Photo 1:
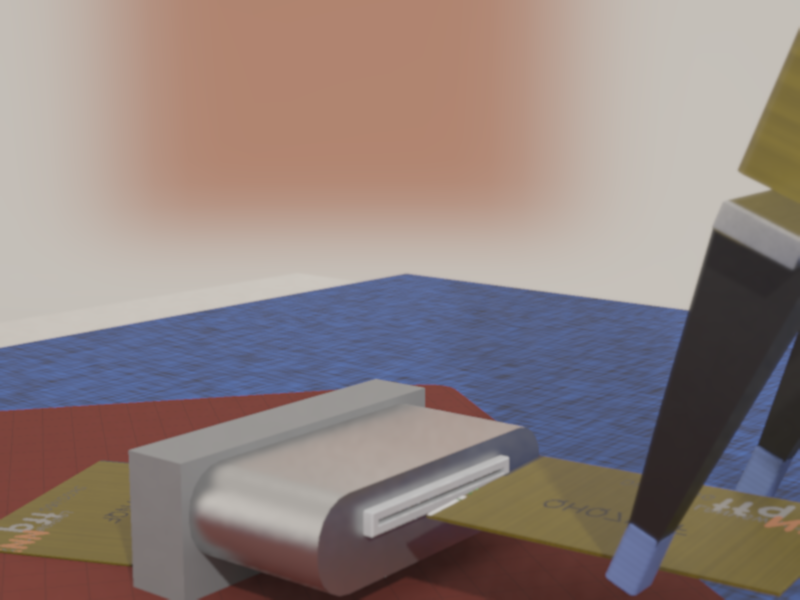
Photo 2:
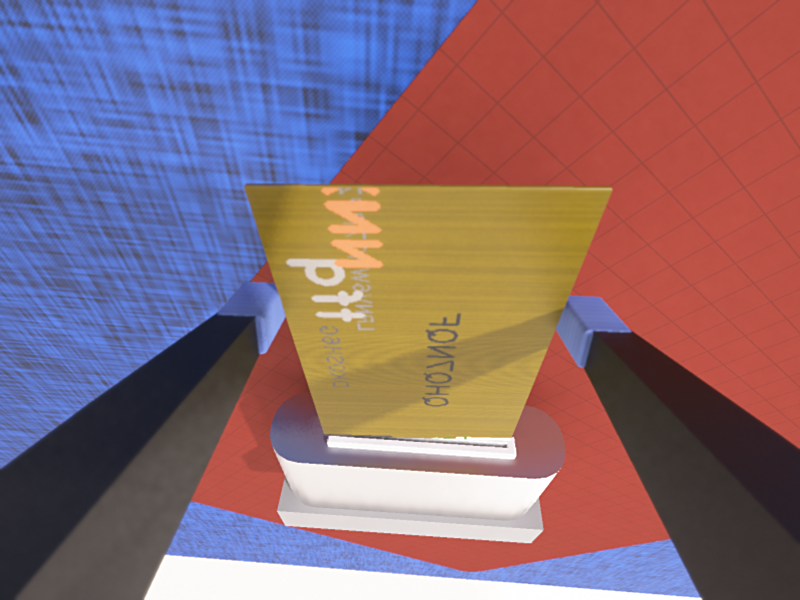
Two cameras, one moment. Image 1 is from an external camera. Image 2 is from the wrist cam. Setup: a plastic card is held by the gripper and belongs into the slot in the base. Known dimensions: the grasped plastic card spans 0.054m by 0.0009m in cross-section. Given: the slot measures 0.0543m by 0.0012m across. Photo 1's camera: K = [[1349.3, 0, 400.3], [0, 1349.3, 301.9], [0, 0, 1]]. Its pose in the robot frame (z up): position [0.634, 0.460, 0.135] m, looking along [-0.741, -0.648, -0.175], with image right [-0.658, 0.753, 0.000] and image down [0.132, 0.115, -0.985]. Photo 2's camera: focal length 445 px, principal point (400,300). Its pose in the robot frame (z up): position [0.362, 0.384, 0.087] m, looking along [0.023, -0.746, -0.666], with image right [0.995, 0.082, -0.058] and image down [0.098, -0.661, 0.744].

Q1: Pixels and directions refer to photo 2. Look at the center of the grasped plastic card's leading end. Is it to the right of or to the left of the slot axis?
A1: Left

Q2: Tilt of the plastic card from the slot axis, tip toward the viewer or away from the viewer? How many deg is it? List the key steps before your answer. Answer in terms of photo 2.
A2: If it were straight, the plastic card would be seen about 25° from end-on
It's seen about 24° from end-on
Its back end leans 25 - 24 = 1° toward the viewer, so its tip points away from the viewer
Final answer: 1° away

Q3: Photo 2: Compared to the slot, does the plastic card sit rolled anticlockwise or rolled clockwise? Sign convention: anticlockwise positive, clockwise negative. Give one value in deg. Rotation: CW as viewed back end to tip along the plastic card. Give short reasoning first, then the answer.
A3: Across its tip, its midline runs from (329,434) to (505,439)
Matched to the slot, that would run from (330,432) to (505,441)
So it's rolled about 1° anticlockwise
Final answer: 1

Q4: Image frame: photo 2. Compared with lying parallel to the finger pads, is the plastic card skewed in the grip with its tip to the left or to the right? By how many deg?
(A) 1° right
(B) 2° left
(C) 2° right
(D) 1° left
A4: C

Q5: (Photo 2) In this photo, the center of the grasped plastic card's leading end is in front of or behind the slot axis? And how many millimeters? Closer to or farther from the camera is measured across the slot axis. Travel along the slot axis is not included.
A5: 4.7 mm in front

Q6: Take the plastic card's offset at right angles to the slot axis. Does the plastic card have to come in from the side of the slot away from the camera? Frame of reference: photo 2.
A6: No

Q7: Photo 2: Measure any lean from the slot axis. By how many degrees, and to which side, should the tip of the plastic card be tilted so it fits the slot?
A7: 2° to the left

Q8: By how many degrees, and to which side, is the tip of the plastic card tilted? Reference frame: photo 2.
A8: 2° to the right
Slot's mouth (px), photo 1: (445,494)
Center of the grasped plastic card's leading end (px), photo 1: (486,484)
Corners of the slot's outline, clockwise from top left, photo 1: (381,519), (502,468), (502,473), (381,524)
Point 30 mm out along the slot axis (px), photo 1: (545,518)
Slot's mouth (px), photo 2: (421,439)
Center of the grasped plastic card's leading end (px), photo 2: (416,436)
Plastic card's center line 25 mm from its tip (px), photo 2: (418,393)
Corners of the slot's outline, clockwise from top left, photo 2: (340,432), (503,443), (504,447), (339,435)
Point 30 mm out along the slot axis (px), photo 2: (428,391)
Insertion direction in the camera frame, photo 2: [-0.03, 0.67, 0.75]
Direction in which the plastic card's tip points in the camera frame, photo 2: [0.01, 0.66, 0.75]
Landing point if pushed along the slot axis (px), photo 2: (414,452)
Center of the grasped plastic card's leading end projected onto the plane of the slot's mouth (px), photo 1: (450,476)

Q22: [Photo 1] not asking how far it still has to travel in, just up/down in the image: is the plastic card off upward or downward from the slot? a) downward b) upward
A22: b

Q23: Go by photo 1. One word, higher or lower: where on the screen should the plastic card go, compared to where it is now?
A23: lower
